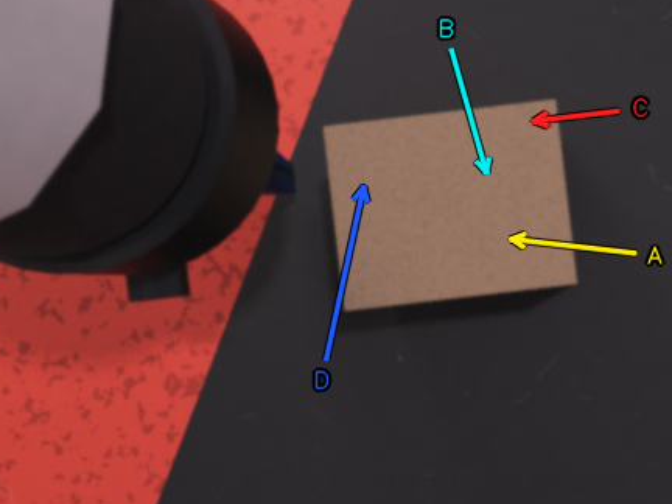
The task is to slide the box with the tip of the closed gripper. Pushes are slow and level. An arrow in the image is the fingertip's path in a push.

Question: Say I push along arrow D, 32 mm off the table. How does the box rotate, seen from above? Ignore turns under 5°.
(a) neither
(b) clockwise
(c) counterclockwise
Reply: b
